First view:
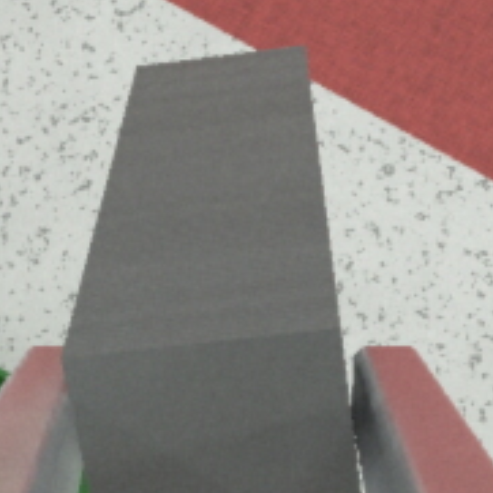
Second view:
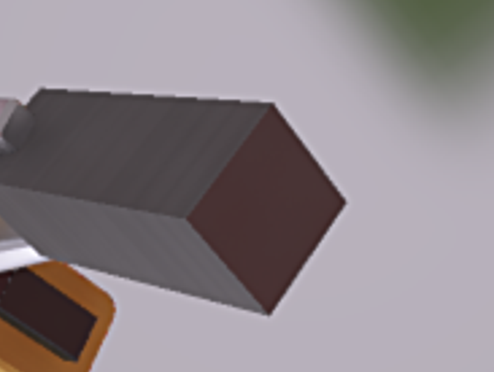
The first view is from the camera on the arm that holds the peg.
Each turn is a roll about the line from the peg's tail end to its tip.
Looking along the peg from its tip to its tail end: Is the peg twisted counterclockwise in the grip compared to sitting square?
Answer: no
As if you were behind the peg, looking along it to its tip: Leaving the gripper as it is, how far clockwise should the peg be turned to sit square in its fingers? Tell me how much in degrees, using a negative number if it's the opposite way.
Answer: 8
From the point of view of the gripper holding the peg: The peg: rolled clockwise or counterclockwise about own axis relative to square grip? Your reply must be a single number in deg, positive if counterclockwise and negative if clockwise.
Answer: 8
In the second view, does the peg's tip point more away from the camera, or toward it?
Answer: toward
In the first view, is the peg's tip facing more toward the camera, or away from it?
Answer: away
